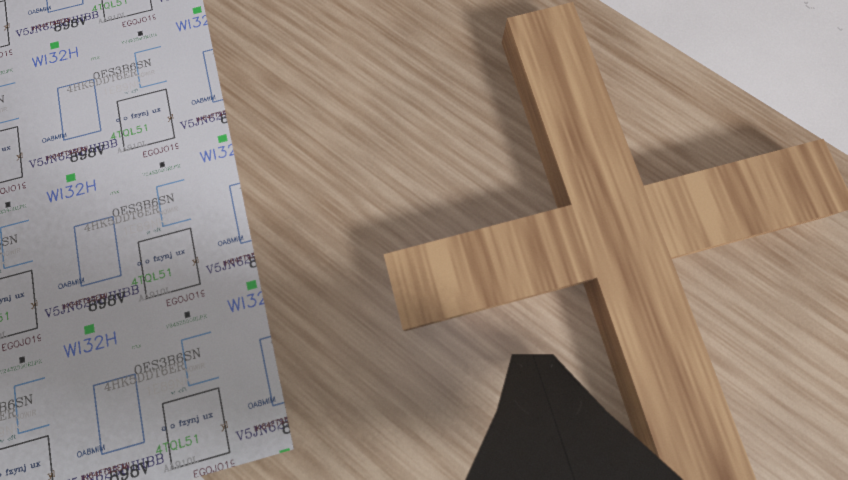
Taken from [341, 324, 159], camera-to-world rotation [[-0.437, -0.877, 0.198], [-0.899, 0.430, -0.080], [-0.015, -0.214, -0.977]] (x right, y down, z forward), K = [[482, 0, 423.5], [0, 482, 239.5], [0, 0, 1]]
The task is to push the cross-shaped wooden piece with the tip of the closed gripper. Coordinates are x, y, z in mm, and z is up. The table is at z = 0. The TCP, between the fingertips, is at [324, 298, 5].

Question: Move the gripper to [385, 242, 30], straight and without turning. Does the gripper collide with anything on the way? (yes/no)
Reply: yes
